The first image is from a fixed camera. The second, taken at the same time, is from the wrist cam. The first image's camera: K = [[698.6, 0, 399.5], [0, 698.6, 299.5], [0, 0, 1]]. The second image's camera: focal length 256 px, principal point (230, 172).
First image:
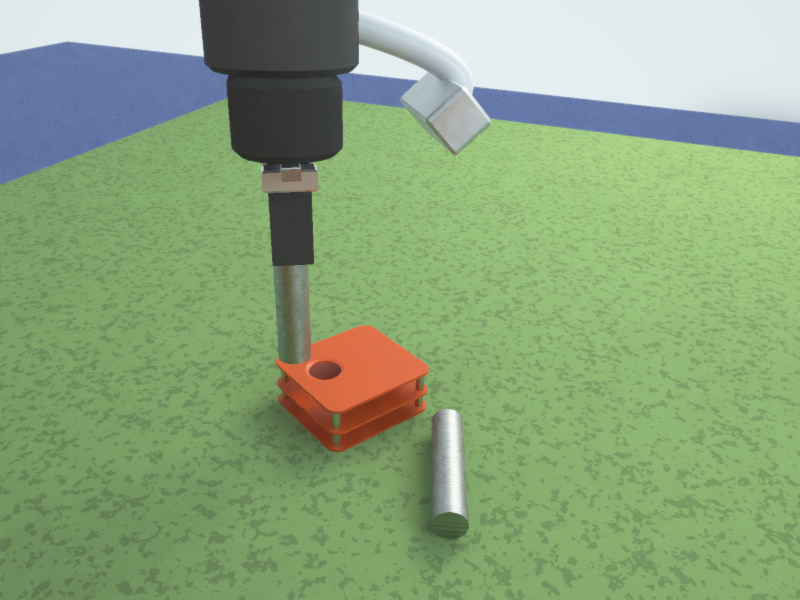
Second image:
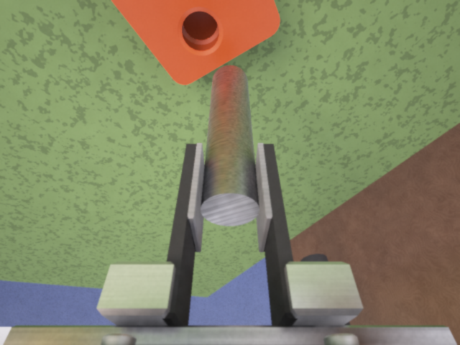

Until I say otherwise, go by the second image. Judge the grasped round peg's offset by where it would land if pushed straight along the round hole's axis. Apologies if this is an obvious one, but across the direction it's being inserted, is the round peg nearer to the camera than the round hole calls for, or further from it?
further
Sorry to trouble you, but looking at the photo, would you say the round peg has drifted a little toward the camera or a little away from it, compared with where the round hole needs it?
away
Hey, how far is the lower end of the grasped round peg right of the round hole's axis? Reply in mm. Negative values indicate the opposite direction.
12.0
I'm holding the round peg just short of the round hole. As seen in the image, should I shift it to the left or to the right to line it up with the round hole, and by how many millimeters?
To the left, 12.0 mm
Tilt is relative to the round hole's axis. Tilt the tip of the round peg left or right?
Left
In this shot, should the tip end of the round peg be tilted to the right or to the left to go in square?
It should be tilted to the left.
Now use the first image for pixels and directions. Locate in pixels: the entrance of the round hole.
(325, 369)
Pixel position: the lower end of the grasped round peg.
(295, 356)
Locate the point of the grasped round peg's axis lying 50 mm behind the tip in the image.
(291, 271)
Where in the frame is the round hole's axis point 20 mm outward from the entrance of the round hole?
(324, 340)
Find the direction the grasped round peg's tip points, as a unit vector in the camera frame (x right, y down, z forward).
[-0.02, 0.91, 0.41]
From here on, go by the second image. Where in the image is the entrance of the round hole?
(200, 32)
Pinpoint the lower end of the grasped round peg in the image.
(229, 82)
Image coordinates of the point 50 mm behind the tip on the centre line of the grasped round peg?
(229, 149)
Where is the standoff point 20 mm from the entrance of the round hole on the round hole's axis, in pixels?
(201, 49)
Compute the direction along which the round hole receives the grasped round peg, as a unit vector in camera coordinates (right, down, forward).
[-0.09, -0.74, 0.67]
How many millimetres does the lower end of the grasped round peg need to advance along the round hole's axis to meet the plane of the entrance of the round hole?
19.2 mm
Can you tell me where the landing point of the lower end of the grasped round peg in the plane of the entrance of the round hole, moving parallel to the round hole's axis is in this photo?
(226, 65)
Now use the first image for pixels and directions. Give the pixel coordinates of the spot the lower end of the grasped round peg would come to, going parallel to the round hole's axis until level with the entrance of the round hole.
(296, 384)
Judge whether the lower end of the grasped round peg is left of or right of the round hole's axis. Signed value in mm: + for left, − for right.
16.5
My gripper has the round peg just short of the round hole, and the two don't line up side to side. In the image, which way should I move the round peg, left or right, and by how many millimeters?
Right, 16.5 mm
